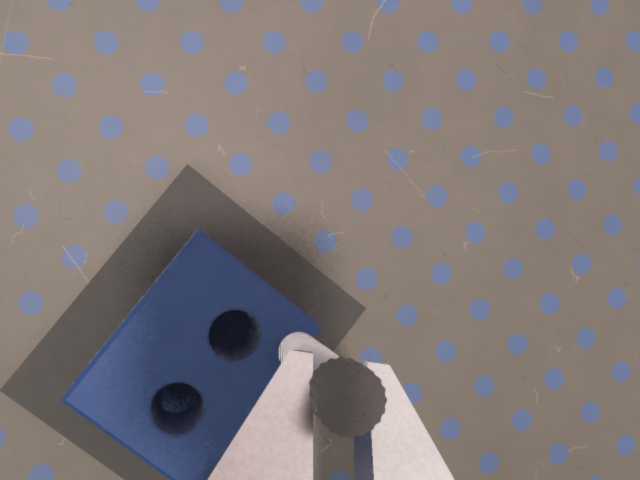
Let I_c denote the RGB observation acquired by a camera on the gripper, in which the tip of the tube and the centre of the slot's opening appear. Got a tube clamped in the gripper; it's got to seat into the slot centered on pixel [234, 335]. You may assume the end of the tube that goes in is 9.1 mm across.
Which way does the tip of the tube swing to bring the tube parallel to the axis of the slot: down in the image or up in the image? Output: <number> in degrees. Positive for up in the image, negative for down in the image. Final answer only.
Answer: -1
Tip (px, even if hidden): [297, 351]

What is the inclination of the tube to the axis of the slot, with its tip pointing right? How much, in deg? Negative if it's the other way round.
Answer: 1
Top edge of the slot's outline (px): [234, 309]
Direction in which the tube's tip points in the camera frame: [-0.19, 0.00, 0.98]
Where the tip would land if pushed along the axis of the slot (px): [297, 351]
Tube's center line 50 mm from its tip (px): [348, 397]

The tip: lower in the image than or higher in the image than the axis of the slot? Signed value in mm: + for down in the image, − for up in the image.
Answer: 3.9

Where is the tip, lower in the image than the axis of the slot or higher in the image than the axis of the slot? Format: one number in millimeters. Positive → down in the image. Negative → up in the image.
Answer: 3.9
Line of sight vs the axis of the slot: 8°
